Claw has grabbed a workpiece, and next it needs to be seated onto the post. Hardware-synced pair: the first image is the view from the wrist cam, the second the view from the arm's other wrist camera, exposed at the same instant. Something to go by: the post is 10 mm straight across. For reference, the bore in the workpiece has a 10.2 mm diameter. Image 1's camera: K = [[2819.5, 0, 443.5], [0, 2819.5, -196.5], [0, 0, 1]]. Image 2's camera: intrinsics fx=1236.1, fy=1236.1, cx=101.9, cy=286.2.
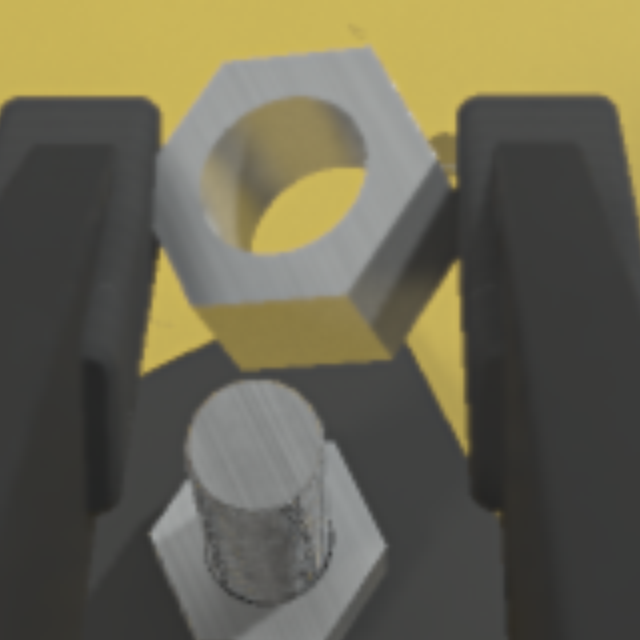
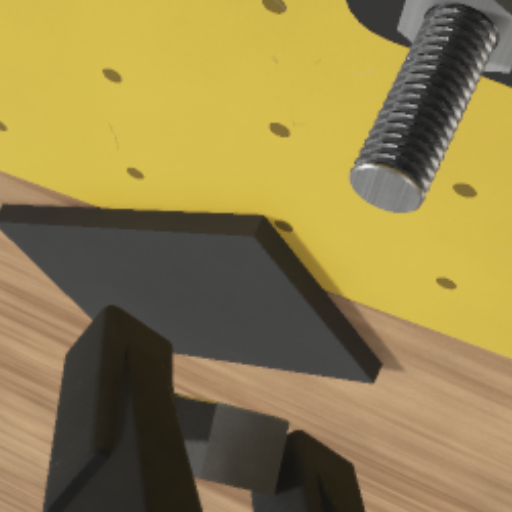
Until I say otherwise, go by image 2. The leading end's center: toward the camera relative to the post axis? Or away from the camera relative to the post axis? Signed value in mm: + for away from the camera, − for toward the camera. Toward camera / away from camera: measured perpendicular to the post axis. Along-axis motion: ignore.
-0.1

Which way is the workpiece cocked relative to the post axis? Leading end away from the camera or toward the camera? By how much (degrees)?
16° toward

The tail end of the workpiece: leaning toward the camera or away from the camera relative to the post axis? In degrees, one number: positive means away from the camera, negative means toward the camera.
16

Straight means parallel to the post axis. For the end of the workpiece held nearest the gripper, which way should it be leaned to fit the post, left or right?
left
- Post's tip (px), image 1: (254, 444)
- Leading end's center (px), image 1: (331, 243)
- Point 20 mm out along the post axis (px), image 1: (241, 357)
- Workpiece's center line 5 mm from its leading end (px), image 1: (303, 203)
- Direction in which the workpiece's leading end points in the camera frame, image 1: [0.30, 0.58, 0.76]
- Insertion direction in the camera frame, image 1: [-0.02, 0.48, 0.88]
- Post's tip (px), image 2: (384, 191)
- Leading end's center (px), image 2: (220, 406)
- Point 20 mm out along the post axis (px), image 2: (321, 324)
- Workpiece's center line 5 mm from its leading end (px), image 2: (211, 449)
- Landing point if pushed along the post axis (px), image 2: (337, 169)
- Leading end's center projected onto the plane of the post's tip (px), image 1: (339, 410)
